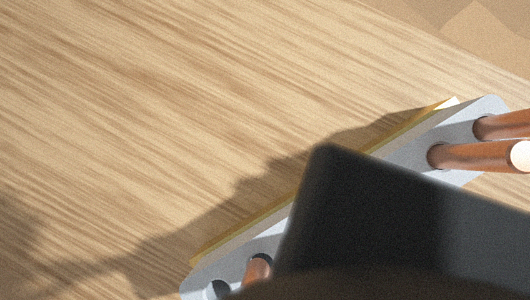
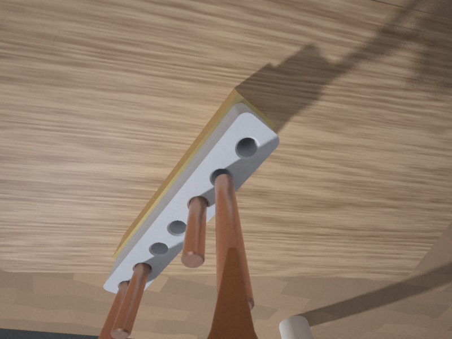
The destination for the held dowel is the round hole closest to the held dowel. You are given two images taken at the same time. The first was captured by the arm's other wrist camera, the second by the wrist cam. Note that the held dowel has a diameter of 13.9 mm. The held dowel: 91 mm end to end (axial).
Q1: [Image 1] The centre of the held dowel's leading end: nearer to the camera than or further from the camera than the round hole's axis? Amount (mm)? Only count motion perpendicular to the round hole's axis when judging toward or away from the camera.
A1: 0.3 mm nearer
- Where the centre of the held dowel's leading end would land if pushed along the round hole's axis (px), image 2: [223, 178]
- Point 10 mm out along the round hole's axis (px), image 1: [260, 274]
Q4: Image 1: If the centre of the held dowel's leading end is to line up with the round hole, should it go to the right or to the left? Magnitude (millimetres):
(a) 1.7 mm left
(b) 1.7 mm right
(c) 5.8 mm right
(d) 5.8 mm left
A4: b
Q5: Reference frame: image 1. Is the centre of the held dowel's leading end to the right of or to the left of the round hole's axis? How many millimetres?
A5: 1.7 mm left
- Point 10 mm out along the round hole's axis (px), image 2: [222, 185]
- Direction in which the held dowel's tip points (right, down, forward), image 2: [-0.08, -0.46, 0.89]
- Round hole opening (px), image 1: [261, 266]
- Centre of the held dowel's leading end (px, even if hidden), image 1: [258, 269]
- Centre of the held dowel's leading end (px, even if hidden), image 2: [224, 181]
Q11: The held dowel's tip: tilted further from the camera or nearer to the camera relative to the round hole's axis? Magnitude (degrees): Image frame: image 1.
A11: 0°
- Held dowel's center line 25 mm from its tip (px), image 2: [225, 201]
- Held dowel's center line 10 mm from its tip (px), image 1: [256, 276]
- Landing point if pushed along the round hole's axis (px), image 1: [258, 265]
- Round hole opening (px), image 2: [221, 178]
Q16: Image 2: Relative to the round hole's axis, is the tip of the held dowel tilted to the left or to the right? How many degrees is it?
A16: 0°
